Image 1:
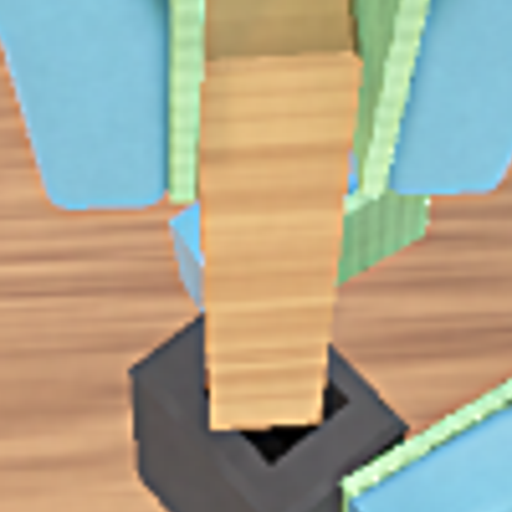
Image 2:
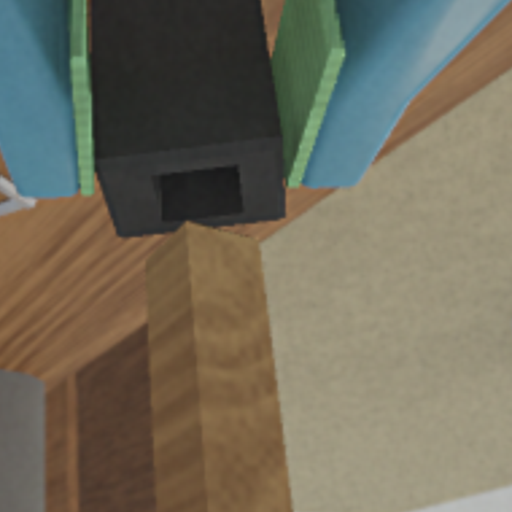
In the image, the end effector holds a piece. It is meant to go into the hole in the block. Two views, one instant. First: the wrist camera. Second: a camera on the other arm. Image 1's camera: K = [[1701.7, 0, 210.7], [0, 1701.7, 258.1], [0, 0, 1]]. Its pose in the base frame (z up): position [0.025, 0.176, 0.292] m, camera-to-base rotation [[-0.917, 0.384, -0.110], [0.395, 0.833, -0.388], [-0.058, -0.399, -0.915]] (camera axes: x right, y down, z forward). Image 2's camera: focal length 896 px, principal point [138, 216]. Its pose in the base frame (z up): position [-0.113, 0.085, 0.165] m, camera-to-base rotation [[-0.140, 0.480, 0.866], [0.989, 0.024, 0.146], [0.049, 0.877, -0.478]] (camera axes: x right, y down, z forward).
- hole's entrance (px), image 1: [275, 395]
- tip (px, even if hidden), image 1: [261, 378]
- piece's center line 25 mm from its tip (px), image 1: [263, 287]
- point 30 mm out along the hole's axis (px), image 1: [288, 285]
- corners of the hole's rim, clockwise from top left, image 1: [200, 389], [280, 327], [350, 401], [270, 466]
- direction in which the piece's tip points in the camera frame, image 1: [0.02, 0.44, 0.90]
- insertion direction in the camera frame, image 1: [-0.01, 0.45, 0.89]
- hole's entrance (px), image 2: [198, 195]
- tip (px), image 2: [200, 247]
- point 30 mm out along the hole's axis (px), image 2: [215, 380]
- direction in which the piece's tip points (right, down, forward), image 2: [-0.04, -0.85, 0.53]
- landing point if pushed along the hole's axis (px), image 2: [197, 203]
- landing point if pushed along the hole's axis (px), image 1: [258, 403]
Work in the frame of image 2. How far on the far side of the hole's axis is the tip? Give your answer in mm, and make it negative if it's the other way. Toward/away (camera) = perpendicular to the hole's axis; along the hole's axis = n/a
2.3
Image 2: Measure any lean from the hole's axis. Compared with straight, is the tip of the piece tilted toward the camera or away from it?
The tip is tilted 1.9° toward the camera.
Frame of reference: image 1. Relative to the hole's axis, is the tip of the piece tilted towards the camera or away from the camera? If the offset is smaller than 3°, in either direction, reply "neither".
neither
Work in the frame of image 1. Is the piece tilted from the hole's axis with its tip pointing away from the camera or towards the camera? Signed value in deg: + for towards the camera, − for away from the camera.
-1.2
